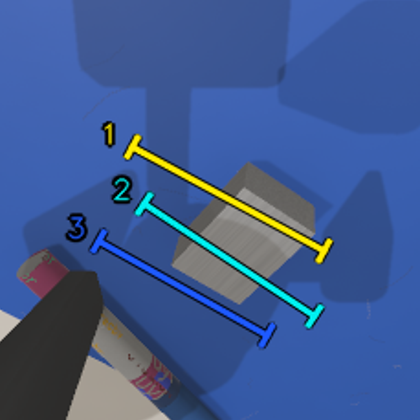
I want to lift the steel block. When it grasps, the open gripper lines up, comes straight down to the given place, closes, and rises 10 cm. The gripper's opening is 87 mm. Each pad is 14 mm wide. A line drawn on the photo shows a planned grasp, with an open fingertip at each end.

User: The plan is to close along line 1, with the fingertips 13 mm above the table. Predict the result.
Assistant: It's held firmly, and lifts cleanly.
